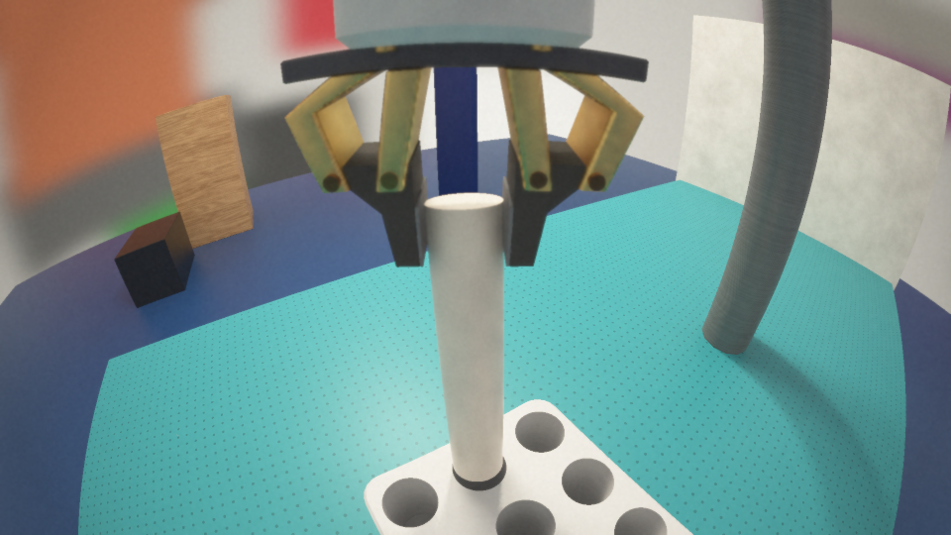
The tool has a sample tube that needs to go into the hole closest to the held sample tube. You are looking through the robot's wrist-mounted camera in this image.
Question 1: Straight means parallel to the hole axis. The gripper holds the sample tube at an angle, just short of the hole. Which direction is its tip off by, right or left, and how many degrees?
Right, 1.6 degrees
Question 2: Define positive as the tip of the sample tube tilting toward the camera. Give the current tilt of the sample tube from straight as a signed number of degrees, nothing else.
8.8
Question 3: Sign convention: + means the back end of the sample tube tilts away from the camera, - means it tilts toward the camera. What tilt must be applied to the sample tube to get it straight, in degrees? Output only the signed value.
-8.8
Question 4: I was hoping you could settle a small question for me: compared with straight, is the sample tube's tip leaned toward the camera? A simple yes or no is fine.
Yes
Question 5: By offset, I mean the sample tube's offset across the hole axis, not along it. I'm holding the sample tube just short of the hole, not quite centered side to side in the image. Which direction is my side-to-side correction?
Rightward.
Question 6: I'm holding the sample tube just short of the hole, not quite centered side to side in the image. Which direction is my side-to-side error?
Leftward.
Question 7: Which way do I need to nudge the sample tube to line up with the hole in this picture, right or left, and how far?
Right, 0.8 mm
